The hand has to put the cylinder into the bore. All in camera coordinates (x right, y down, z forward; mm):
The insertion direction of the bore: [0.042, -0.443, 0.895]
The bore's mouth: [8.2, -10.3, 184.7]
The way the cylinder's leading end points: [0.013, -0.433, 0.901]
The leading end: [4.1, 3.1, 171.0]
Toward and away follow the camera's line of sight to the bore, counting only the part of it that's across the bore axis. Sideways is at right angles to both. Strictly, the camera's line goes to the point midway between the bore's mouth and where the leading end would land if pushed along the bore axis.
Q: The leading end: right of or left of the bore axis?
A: Left
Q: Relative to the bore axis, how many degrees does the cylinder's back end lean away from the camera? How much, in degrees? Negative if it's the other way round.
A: -0.7
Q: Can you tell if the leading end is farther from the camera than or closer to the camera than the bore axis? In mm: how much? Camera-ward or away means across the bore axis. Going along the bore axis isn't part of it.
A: 6.0 mm farther
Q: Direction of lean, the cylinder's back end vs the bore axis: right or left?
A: Right
